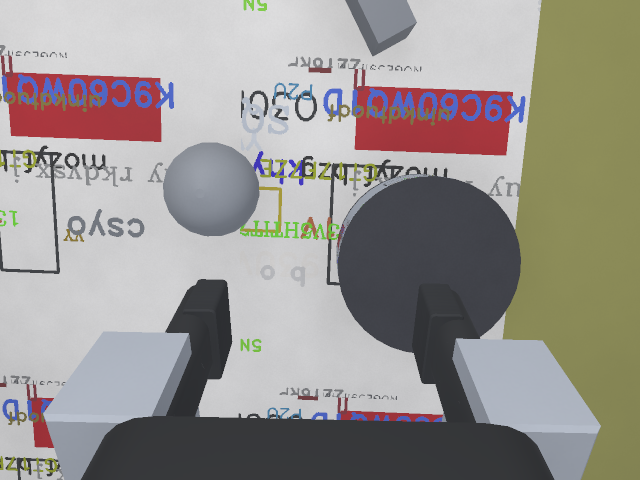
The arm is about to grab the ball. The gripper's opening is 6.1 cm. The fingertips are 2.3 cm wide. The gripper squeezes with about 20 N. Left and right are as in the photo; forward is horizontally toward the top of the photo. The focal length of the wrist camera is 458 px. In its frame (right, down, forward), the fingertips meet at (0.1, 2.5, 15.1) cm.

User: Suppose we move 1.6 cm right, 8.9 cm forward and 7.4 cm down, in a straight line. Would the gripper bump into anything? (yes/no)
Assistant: no

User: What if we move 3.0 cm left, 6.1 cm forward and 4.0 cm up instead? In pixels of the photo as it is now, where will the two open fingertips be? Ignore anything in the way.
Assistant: (49, 111) and (322, 115)

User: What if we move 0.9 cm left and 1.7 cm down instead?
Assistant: (214, 297) and (381, 300)

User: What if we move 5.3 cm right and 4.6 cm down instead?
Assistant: (376, 277) and (519, 280)

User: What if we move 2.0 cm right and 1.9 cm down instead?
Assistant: (295, 295) and (459, 299)

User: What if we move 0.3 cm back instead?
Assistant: (230, 320) and (414, 324)

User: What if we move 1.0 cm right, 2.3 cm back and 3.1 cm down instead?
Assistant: (272, 340) and (422, 343)

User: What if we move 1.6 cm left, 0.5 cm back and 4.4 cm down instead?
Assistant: (214, 288) and (356, 291)

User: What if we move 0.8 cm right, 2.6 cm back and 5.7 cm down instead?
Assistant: (274, 324) and (406, 327)
